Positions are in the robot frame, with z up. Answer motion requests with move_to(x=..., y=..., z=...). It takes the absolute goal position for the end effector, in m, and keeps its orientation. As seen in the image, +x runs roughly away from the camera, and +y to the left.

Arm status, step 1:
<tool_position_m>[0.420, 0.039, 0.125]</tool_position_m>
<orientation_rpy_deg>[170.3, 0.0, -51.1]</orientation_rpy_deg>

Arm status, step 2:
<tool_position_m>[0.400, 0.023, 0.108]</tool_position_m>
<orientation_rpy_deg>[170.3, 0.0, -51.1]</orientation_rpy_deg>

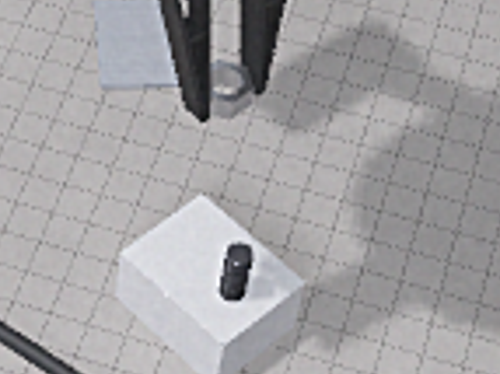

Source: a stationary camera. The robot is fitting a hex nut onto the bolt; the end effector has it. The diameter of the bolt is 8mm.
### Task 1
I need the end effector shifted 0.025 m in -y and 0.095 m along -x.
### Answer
move_to(x=0.305, y=-0.002, z=0.108)

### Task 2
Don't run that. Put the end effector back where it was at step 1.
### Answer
move_to(x=0.420, y=0.039, z=0.125)
